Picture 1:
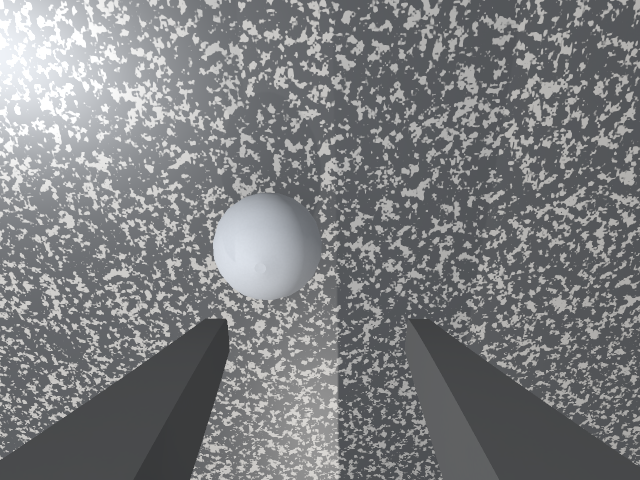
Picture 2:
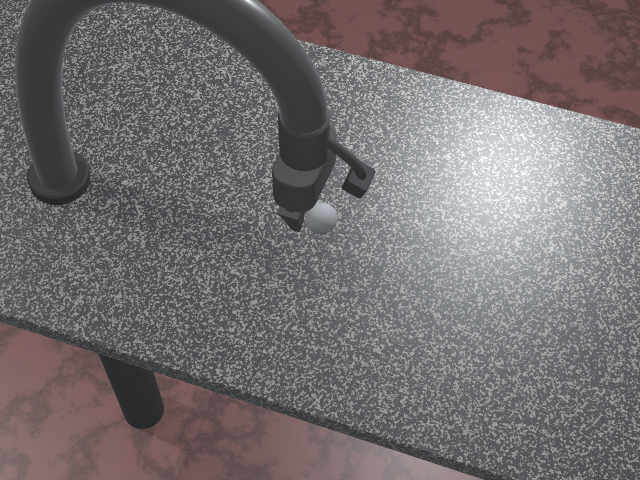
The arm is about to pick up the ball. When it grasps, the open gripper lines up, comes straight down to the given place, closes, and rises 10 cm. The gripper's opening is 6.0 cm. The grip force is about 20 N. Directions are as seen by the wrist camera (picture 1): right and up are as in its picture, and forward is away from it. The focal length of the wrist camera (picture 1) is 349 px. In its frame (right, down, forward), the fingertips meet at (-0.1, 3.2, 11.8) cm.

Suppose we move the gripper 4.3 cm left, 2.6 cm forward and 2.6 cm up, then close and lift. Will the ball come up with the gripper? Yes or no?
No

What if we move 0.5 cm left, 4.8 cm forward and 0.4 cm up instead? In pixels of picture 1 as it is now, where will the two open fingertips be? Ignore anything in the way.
(244, 297) and (370, 298)

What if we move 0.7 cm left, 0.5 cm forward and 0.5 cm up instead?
(213, 315) and (384, 316)
